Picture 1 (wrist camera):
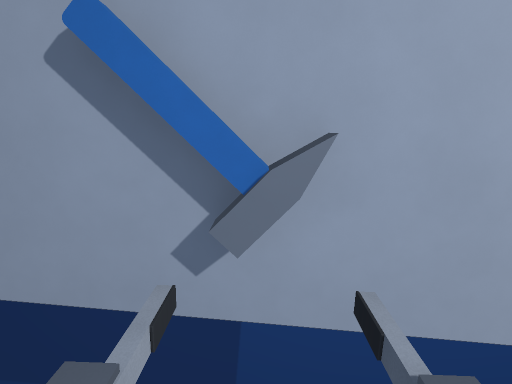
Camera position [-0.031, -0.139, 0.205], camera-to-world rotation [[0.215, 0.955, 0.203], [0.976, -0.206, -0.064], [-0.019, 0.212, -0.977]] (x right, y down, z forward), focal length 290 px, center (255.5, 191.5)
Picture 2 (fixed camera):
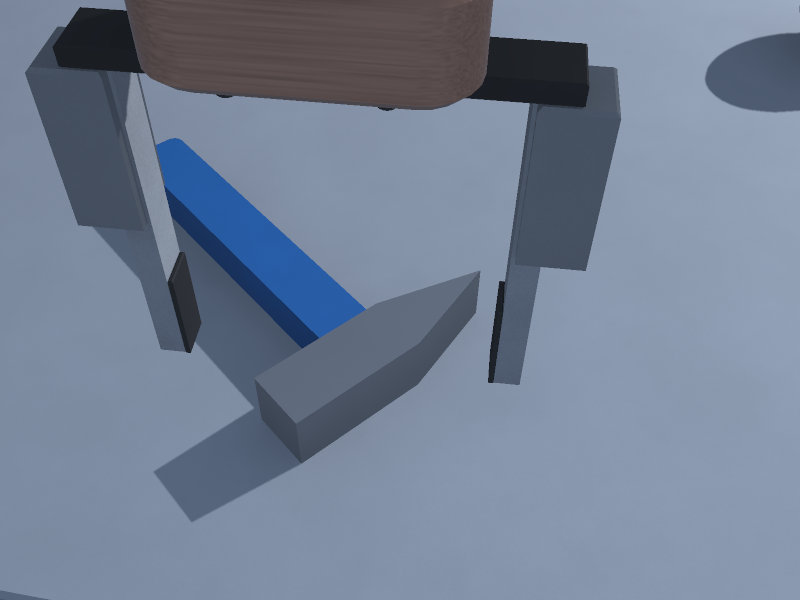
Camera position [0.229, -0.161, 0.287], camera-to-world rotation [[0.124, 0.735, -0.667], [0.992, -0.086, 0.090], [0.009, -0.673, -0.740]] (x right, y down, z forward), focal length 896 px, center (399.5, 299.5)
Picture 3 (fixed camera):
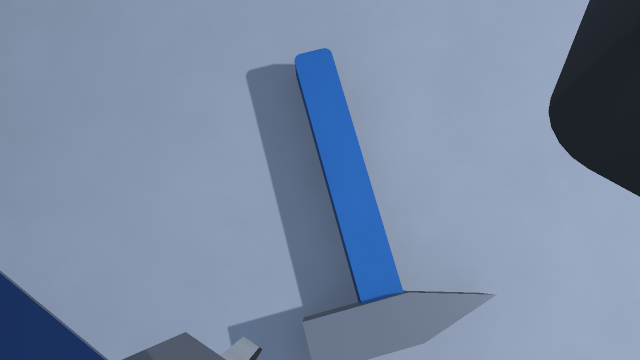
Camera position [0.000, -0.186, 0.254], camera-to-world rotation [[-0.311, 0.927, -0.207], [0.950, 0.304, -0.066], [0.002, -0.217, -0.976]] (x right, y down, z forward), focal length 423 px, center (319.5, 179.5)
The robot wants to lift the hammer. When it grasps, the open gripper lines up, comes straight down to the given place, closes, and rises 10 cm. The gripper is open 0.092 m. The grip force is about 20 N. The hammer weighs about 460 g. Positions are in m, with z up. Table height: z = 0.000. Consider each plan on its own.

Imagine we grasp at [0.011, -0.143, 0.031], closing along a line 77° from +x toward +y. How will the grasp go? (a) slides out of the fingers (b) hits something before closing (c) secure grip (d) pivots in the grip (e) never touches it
e

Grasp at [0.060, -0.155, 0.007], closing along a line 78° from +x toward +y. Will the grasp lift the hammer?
No.

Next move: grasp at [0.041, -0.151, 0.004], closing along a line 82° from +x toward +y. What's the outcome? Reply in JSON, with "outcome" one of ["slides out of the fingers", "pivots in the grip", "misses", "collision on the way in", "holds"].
{"outcome": "slides out of the fingers"}
